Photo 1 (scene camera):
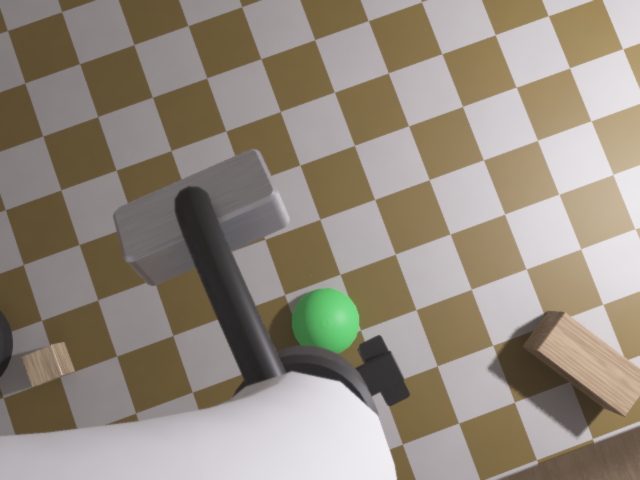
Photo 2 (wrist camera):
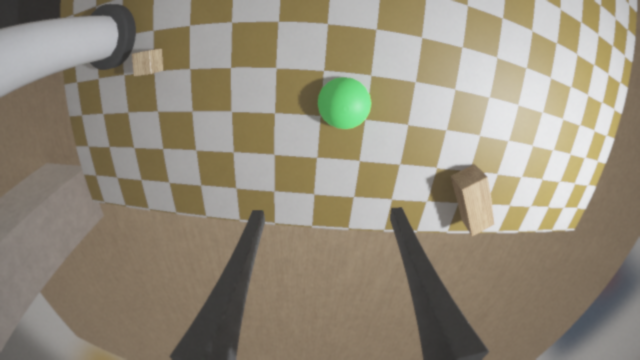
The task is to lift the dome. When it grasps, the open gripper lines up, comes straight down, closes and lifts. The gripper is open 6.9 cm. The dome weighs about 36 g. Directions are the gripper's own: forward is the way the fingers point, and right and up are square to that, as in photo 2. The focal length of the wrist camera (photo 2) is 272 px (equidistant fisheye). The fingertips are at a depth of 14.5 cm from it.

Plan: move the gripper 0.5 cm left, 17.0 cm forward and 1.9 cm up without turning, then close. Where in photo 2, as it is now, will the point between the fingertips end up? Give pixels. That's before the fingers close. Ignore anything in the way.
(320, 106)

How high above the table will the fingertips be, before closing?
2.1 cm

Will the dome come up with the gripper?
No.
